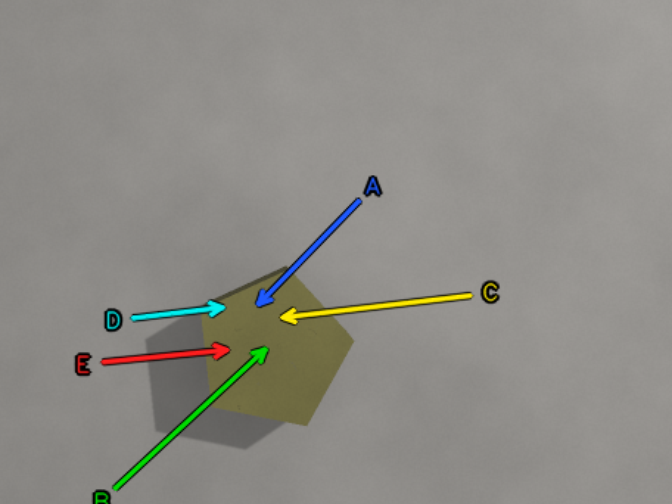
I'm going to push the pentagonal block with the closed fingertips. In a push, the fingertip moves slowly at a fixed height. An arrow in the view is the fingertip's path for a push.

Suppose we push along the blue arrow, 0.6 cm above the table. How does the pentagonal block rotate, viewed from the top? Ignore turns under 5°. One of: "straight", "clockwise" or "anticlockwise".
anticlockwise
